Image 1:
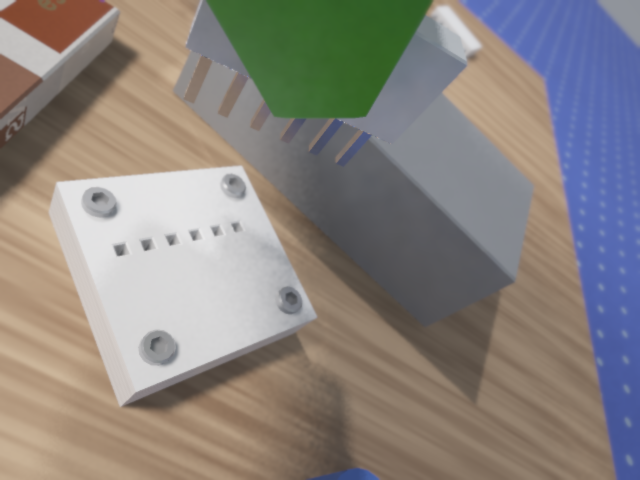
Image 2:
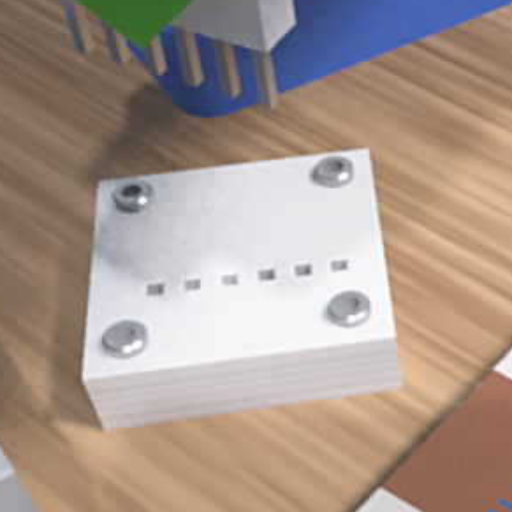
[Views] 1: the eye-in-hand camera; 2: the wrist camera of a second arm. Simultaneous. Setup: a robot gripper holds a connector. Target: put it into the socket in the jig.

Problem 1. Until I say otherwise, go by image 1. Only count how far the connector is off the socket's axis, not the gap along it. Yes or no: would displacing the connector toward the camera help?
Yes

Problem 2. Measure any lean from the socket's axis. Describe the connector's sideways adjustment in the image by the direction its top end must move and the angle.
Right, 2°

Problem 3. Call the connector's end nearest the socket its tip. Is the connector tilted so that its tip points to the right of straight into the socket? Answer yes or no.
yes

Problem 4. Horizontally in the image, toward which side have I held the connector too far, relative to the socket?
The right.

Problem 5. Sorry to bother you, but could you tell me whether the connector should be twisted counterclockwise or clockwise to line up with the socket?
Counterclockwise
